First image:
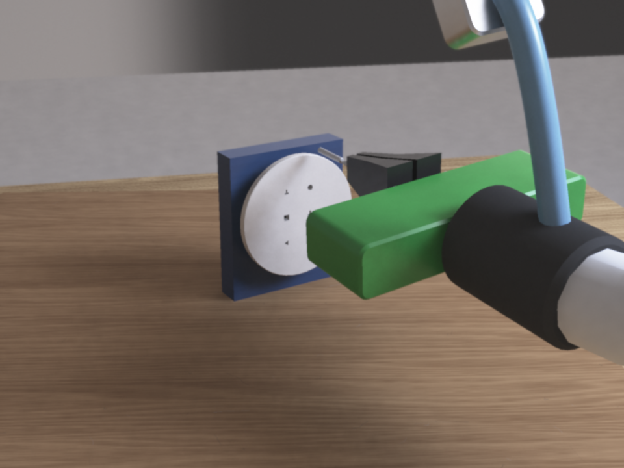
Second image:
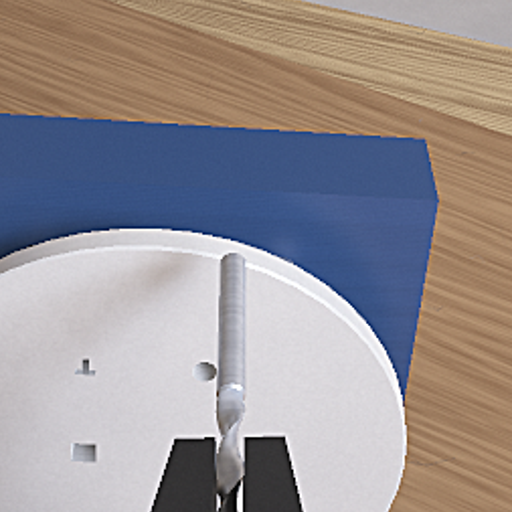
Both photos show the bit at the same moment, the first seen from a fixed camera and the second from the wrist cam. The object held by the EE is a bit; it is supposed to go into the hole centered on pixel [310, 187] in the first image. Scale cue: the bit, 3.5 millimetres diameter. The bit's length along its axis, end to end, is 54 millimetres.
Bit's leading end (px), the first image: (319, 149)
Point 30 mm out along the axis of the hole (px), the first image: (336, 200)
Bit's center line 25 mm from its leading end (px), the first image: (342, 161)
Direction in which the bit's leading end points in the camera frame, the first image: [-0.54, -0.34, 0.77]
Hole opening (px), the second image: (204, 371)
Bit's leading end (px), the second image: (233, 261)
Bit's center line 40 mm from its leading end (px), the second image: (229, 510)
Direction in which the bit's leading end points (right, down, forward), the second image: [-0.07, -0.49, 0.87]
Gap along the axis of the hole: 7.0 mm
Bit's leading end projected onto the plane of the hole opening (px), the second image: (234, 229)
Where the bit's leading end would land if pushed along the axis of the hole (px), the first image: (313, 147)

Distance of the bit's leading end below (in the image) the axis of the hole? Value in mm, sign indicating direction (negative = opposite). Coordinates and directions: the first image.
-23.8

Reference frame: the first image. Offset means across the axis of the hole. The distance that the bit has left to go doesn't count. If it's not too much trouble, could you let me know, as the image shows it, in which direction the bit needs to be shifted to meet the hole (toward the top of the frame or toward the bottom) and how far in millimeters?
Toward the bottom of the frame, 23.8 mm

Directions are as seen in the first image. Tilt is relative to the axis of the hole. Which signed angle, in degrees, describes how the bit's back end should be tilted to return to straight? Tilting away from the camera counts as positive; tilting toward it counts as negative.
-2°

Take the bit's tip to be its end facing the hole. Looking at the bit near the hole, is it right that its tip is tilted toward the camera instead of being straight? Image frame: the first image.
Yes

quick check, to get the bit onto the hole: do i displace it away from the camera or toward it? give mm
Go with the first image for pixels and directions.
away from the camera, 11.1 mm

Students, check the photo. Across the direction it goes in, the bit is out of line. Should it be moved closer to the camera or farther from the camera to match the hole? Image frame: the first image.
Farther

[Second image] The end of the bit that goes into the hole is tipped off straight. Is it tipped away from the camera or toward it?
toward

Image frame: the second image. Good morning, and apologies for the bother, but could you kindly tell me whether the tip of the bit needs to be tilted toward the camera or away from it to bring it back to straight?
Away
